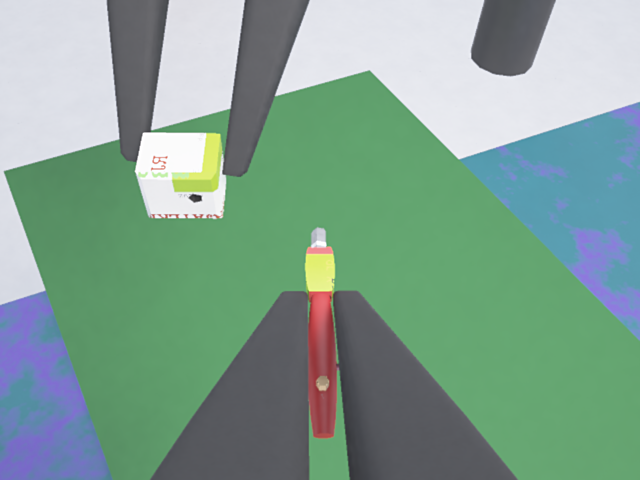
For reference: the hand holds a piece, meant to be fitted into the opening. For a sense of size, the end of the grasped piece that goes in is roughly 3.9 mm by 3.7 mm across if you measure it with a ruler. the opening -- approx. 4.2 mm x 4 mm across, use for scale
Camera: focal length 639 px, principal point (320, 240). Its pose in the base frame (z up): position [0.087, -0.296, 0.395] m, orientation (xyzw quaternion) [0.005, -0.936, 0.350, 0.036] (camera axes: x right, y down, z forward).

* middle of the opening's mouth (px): (195, 198)
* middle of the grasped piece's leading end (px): (318, 230)
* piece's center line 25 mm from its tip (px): (320, 312)
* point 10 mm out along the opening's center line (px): (192, 226)
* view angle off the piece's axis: 53 deg
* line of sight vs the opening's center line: 50 deg
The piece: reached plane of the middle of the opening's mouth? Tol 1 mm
no
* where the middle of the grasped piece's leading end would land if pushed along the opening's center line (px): (318, 197)
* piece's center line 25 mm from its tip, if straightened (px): (320, 312)
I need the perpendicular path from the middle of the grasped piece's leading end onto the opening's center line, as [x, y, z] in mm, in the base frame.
[34.0, 0.2, -1.8]
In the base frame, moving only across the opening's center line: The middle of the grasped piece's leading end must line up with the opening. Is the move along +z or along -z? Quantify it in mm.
1.8 mm -z
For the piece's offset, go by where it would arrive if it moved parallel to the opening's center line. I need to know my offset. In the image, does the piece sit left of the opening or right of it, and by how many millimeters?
Right of it, 33.9 mm
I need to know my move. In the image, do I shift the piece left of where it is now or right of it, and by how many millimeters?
Left of it, 33.9 mm
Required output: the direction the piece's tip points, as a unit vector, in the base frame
[0.01, -1.00, 0.08]
